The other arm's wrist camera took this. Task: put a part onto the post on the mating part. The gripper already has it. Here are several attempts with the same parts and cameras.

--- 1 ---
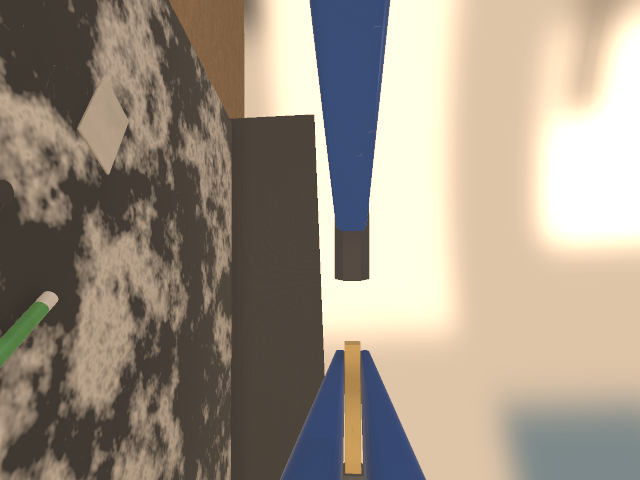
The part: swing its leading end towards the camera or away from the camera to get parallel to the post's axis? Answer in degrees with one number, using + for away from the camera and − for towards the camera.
0
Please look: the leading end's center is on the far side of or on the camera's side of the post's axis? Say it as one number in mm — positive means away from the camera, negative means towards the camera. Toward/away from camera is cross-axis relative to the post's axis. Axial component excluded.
0.0

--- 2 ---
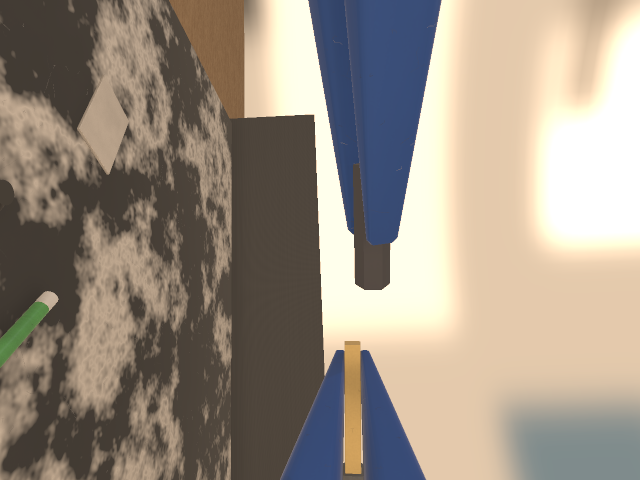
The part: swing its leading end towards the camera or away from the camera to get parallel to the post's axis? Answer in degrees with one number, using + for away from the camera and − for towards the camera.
-15

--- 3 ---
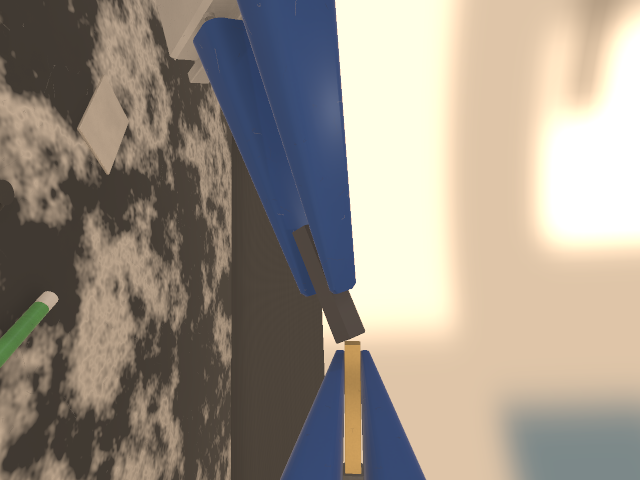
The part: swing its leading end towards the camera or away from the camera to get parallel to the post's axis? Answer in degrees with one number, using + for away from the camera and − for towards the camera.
11
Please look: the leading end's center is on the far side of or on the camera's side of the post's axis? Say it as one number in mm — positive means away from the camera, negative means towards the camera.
-2.9

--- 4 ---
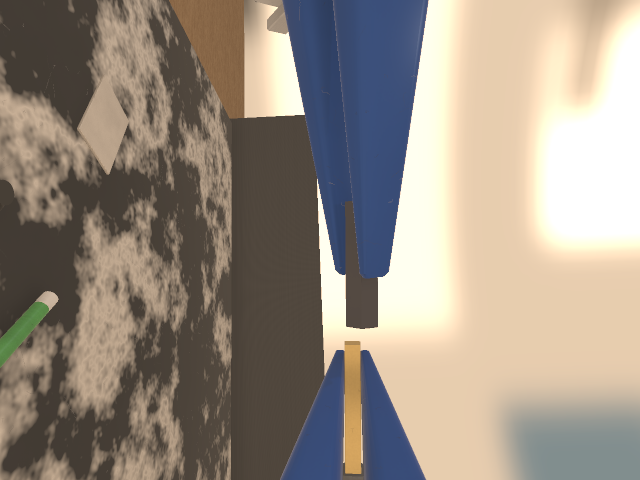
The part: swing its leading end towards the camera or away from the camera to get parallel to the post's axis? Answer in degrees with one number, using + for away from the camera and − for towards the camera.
0
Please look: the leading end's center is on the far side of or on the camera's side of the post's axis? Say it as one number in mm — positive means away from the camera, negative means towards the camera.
-5.7

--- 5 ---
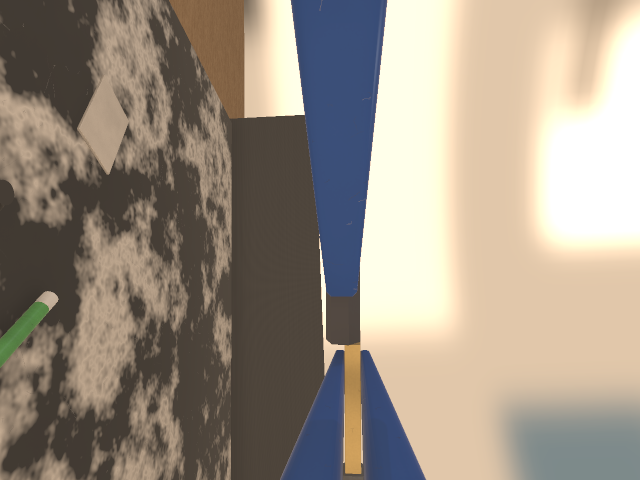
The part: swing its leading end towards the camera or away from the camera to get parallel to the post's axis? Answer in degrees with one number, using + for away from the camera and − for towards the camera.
0
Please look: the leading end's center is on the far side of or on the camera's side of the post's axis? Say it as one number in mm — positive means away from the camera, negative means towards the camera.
0.0

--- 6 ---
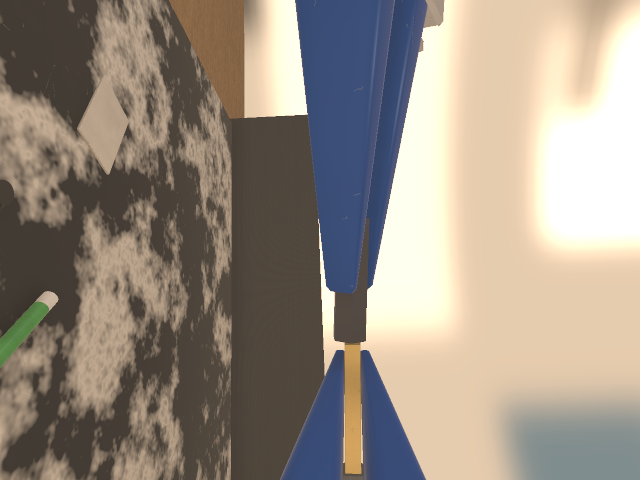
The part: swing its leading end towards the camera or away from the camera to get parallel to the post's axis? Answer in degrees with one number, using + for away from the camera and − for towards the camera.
-1
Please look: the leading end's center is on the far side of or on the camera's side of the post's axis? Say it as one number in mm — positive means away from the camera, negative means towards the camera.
-3.2

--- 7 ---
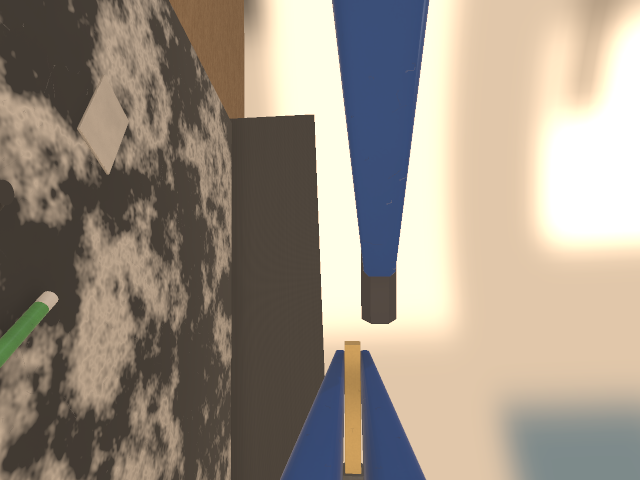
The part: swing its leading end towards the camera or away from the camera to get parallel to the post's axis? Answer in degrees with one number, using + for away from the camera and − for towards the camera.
-6

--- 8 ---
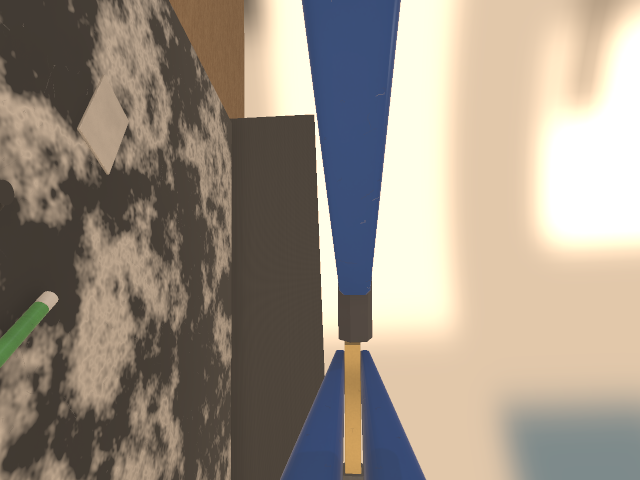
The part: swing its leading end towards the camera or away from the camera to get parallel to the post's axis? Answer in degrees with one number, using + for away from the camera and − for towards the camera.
0
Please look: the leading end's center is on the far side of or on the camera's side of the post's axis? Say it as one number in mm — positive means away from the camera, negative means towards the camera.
-0.6
